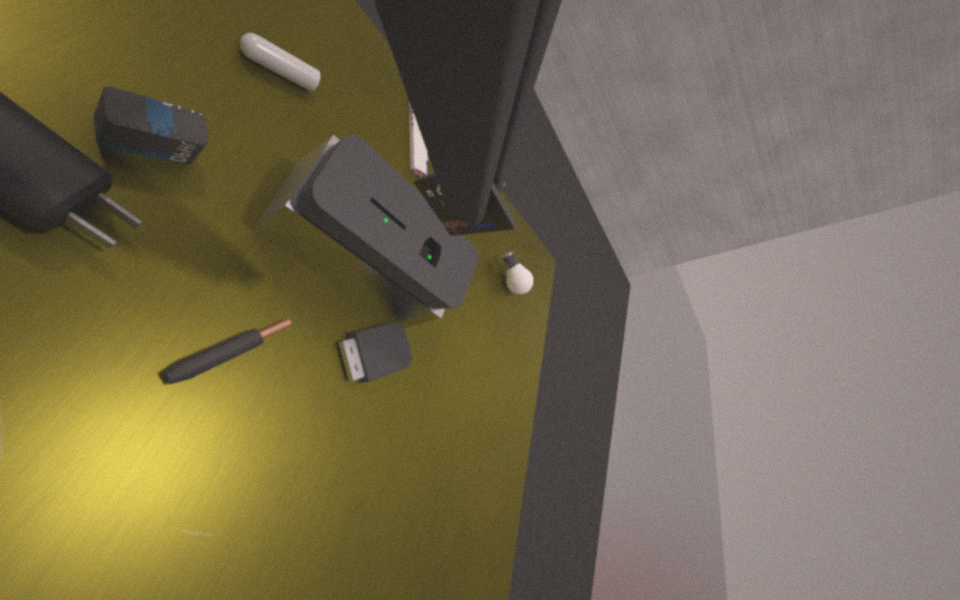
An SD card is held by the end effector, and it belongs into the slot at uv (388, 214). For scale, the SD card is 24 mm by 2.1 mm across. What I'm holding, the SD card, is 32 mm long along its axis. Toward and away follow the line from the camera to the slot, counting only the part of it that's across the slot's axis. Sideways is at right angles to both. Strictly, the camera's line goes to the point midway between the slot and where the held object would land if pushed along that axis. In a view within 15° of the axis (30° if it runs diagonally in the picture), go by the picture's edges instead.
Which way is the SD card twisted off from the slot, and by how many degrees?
Clockwise, 12.5°
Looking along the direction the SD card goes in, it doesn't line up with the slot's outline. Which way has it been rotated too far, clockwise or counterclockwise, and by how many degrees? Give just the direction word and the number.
clockwise 12.5
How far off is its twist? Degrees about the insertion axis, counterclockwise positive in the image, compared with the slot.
-12.5
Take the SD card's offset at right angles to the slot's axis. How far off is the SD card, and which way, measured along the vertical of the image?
4.4 mm toward the bottom
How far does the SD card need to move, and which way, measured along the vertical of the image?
4.4 mm toward the top
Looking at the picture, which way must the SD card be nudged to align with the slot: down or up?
Up
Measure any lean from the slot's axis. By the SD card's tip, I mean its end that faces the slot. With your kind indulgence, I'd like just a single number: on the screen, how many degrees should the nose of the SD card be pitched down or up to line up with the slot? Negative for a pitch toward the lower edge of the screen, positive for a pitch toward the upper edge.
-5.5°
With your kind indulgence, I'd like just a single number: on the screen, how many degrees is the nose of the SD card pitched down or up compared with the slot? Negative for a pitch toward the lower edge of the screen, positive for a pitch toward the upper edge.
+5.5°
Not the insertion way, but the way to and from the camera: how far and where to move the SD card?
33.0 mm farther from the camera
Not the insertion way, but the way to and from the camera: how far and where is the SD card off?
33.0 mm too close to the camera
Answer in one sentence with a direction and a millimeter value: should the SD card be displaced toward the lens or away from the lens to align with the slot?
It should be displaced 33.0 mm away from the lens.
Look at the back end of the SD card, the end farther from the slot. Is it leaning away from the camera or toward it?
Toward it
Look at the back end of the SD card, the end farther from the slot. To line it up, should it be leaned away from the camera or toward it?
Away
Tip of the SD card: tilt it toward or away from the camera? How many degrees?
Toward, 6.1°
